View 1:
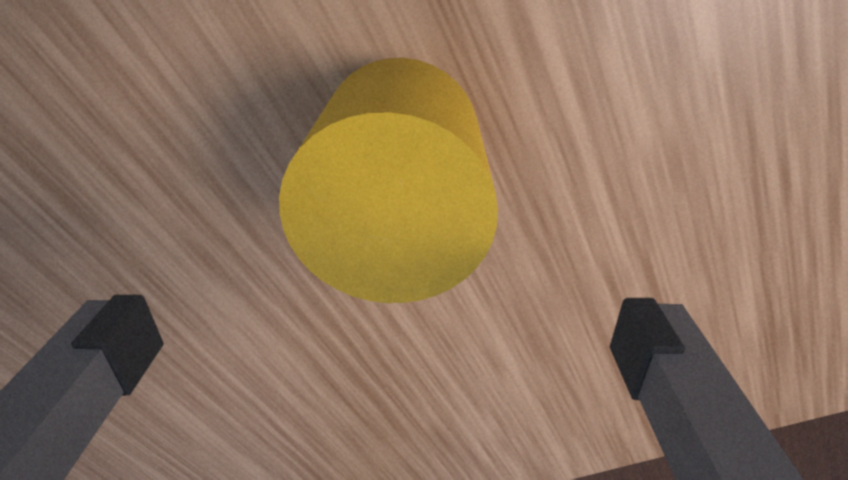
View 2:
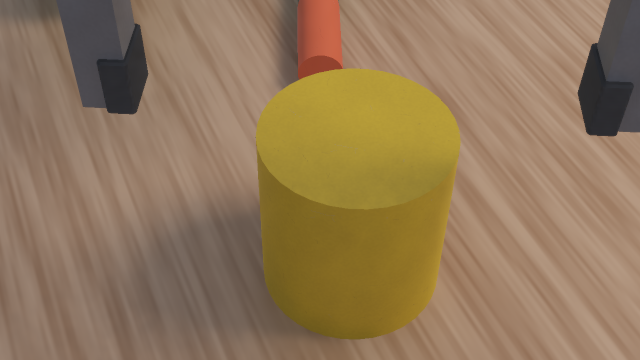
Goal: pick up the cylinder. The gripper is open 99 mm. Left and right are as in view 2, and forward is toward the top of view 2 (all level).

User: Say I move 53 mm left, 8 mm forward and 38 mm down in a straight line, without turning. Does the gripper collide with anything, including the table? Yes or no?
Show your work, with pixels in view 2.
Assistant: Path of the gripper's tip: (360, 103) to (150, 192)
Height above the table: 76 mm to 37 mm
After 37 mm, a finger hits the cylinder at (459, 147).
Answer: Yes
